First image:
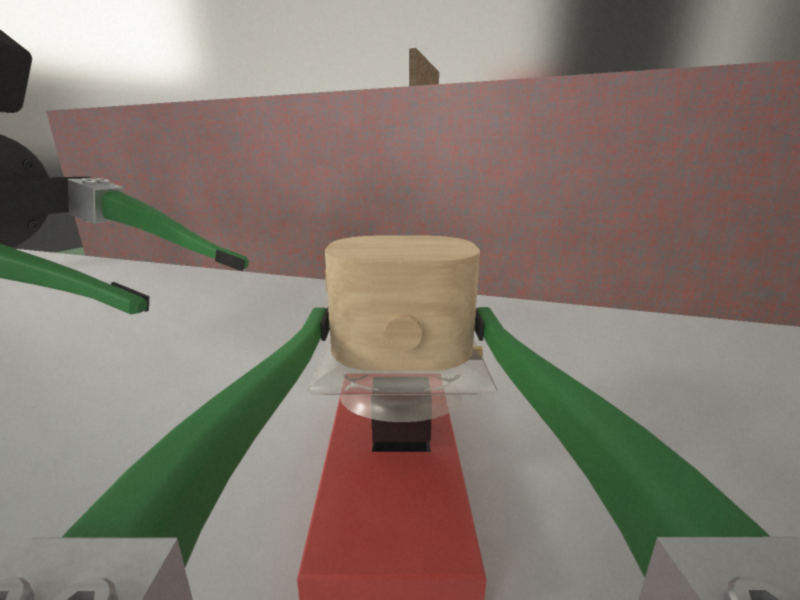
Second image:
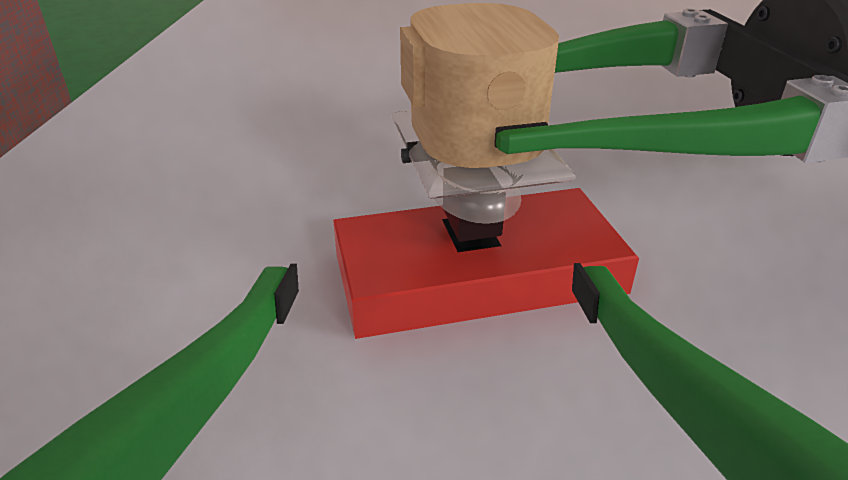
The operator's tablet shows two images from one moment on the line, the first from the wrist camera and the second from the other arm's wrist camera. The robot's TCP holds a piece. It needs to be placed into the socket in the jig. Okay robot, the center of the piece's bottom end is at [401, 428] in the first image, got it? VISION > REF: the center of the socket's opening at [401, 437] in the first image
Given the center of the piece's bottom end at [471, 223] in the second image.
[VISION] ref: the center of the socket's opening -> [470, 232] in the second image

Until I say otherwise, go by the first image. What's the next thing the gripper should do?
It's lined up and straight, so slide it straight in.
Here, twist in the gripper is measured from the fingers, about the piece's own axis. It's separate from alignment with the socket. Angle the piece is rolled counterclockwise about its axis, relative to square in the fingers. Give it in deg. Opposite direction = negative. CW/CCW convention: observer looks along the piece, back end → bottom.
0
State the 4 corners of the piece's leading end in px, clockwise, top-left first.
[375, 416], [425, 415], [429, 441], [373, 442]
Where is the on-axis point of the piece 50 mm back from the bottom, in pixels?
[401, 304]
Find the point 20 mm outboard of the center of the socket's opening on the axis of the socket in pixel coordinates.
[401, 391]
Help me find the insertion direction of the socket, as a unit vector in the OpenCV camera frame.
[0.00, 0.95, 0.33]
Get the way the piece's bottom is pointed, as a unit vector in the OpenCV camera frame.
[0.00, 0.95, 0.33]
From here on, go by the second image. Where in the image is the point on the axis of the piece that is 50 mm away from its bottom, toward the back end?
[478, 90]
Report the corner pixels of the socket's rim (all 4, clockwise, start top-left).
[441, 219], [483, 213], [501, 246], [457, 252]
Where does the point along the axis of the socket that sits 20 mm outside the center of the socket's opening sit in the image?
[473, 184]
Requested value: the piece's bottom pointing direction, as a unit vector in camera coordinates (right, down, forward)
[0.00, 0.81, 0.59]
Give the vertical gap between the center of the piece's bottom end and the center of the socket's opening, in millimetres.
4.0 mm
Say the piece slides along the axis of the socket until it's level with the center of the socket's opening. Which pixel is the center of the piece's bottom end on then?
[470, 232]
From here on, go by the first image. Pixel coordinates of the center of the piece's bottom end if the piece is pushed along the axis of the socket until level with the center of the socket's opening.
[401, 437]
